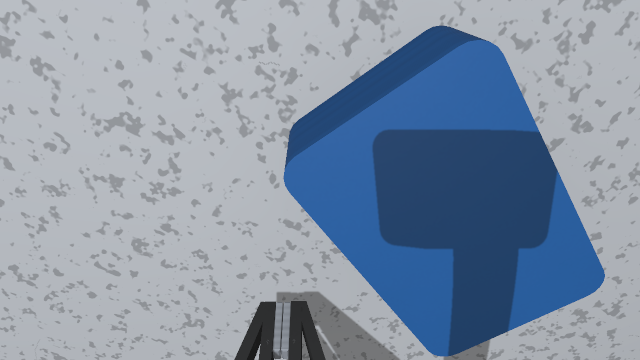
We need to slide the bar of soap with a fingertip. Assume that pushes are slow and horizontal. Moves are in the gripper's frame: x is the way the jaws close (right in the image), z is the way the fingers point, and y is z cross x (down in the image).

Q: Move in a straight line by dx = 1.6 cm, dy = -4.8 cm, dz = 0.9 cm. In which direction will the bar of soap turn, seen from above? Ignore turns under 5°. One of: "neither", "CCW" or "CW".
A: CW

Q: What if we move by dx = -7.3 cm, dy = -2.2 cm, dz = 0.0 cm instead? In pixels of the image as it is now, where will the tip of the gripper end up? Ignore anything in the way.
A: [12, 265]

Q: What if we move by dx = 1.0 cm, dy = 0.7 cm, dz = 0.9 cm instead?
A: [316, 295]

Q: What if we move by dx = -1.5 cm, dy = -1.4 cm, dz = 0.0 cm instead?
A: [228, 278]

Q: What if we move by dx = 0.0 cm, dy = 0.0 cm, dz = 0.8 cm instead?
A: [285, 283]
